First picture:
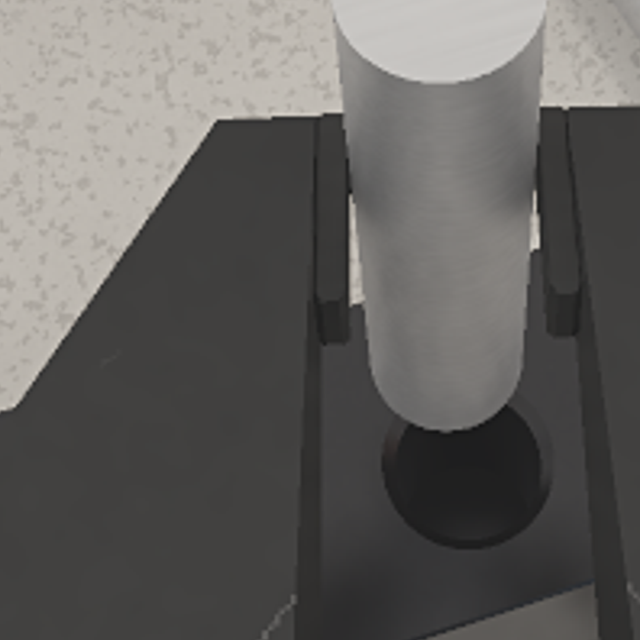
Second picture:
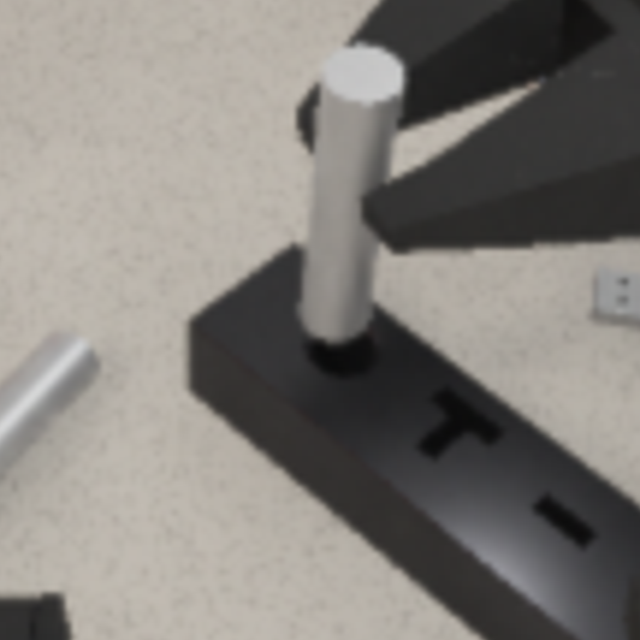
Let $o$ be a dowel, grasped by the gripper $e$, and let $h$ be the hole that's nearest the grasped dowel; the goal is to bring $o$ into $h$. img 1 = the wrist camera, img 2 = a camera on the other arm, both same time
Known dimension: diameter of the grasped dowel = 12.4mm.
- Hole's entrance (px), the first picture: (468, 460)
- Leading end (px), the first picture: (446, 355)
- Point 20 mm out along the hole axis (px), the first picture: (468, 377)
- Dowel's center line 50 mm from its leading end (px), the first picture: (440, 49)
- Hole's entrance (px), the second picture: (343, 346)
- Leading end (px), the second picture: (334, 313)
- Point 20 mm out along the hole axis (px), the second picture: (352, 277)
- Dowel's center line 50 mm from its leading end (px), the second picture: (359, 108)
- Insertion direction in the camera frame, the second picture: [-0.07, 0.61, 0.79]
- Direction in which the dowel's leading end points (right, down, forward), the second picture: [-0.07, 0.61, 0.79]
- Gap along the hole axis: 0.014 m
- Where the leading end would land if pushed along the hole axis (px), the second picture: (329, 360)
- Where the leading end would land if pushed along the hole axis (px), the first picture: (447, 414)

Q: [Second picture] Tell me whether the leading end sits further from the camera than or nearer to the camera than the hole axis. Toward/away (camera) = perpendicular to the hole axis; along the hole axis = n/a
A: Nearer

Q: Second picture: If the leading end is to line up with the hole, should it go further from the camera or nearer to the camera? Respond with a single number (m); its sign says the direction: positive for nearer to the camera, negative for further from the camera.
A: -0.004

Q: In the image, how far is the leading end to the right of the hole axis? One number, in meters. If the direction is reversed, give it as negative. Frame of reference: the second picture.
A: -0.002

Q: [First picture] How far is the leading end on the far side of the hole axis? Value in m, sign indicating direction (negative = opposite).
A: 0.004
